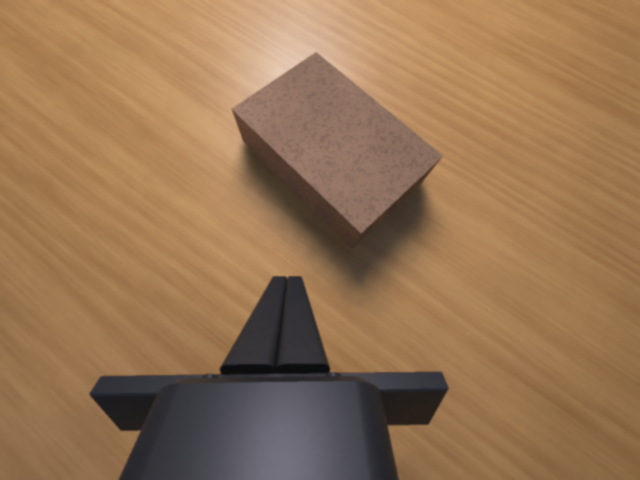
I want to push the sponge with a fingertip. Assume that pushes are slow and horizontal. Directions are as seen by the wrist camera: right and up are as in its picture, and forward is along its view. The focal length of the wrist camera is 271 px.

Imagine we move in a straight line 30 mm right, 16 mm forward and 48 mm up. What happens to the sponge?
It slides, and turns counterclockwise by about 15° (seen from above).

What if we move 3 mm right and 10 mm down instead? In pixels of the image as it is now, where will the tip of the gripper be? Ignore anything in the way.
(293, 309)
